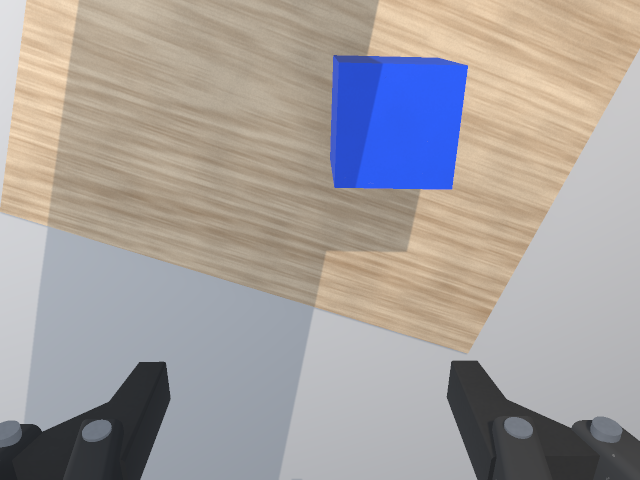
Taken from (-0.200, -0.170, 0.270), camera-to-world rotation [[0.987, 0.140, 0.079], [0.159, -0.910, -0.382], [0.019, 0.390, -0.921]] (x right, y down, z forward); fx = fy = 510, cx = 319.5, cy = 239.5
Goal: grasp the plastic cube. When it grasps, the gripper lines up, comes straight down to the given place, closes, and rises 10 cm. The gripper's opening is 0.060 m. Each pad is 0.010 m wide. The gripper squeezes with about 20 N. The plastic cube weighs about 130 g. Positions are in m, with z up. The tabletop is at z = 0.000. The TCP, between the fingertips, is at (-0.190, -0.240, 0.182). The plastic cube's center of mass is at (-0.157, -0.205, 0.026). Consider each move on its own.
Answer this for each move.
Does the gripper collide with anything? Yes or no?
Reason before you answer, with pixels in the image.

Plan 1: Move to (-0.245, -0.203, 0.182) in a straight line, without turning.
Path of the gripper's tip: (309, 380) to (35, 177)
Height above the table: 0.182 m to 0.182 m
Nothing is in the way.
Answer: No

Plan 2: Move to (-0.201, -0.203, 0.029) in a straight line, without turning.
Path of the gripper's tip: (309, 380) to (297, 101)
Height above the table: 0.182 m to 0.029 m
After 0.133 m, a finger hits the plastic cube at (382, 111).
Answer: Yes
